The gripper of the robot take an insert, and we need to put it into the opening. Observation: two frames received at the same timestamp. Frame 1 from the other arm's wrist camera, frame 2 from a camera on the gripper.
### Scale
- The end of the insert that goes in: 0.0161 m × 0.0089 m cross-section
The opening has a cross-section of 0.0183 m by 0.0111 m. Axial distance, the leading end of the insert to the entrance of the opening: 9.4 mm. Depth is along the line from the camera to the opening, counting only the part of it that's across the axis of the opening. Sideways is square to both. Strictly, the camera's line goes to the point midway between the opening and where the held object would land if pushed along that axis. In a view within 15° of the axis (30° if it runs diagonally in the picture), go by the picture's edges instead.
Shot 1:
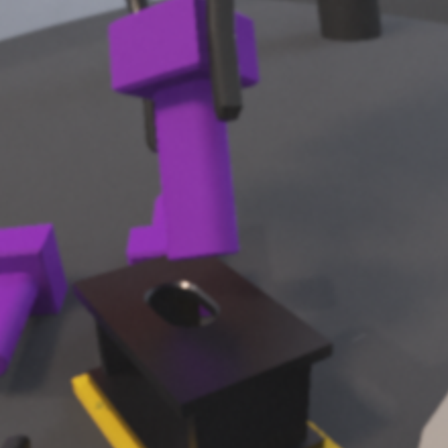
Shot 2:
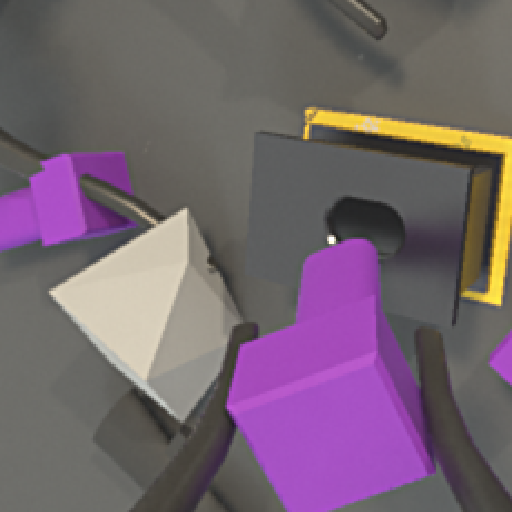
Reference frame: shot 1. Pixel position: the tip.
x=203, y=257
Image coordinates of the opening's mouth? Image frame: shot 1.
x=181, y=303
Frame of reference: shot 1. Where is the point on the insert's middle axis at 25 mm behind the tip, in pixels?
x=192, y=139
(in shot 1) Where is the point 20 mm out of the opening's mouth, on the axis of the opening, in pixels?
x=176, y=216
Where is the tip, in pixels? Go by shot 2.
x=340, y=263
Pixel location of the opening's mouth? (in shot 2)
x=363, y=227
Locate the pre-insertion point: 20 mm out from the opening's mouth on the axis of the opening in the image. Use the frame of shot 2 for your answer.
x=318, y=248
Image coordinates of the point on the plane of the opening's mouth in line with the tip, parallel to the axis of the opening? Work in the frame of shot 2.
x=360, y=252
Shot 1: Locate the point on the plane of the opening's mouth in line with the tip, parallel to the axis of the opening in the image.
x=205, y=296
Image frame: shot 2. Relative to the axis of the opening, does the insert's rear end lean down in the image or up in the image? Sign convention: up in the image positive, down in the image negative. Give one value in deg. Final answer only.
-24.0
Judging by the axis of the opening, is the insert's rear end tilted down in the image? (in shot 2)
yes
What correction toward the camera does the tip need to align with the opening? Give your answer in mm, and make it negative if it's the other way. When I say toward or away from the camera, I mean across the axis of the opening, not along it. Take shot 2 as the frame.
3.5
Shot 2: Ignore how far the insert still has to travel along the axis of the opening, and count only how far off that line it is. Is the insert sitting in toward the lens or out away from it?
out
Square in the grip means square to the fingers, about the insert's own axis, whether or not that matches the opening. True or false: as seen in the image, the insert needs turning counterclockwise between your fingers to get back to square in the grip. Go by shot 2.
False
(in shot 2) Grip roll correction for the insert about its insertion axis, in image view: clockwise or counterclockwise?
clockwise
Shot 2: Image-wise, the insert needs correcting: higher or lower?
Higher
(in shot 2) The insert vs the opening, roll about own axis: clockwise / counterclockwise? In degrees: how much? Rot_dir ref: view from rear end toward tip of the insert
counterclockwise, 25.7°
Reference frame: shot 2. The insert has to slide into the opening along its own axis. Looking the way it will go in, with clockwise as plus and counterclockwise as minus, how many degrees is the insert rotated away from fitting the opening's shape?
-25.7°
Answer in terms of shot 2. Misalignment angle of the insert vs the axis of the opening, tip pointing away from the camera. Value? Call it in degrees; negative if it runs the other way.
16.7
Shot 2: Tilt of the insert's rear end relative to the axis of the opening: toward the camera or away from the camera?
toward
